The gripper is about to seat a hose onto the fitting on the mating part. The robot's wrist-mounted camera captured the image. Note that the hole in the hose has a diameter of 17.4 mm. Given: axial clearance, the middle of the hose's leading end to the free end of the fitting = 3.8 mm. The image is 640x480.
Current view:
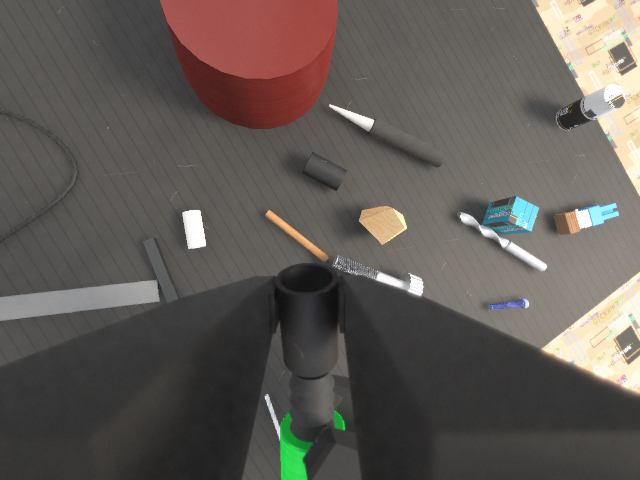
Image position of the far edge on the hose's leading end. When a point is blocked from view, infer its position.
(310, 336)
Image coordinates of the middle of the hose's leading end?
(311, 355)
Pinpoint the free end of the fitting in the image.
(311, 369)
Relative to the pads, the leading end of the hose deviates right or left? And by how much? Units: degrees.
1° right
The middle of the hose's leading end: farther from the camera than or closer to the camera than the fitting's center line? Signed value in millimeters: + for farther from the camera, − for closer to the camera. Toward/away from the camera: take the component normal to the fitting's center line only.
3
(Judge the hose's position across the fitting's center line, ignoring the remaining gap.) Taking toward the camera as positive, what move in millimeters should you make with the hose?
3 mm
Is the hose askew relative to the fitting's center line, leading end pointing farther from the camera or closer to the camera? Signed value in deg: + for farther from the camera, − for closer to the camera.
17
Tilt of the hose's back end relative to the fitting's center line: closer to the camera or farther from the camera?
Closer
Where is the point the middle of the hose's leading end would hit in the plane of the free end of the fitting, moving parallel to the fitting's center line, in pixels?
(311, 364)
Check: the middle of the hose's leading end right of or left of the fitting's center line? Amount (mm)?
0 mm
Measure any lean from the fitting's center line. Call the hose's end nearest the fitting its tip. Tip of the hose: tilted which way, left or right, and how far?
2° to the right
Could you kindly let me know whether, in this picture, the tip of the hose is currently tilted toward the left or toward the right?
The tip is tilted toward the right.
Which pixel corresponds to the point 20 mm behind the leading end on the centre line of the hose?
(308, 312)
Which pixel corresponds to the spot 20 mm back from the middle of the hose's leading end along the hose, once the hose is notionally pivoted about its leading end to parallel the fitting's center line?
(310, 304)
